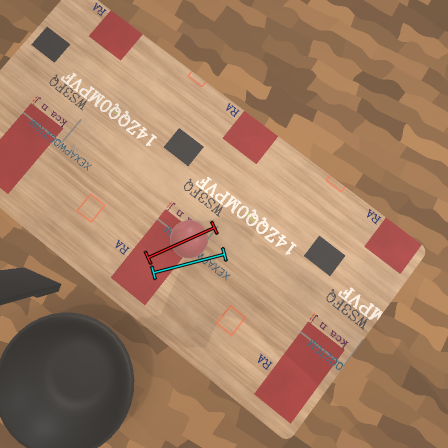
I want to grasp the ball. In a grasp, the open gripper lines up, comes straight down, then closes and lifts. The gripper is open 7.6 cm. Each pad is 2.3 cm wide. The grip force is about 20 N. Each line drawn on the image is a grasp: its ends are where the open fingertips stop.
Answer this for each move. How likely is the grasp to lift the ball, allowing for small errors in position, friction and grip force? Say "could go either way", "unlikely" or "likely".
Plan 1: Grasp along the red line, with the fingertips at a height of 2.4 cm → likely
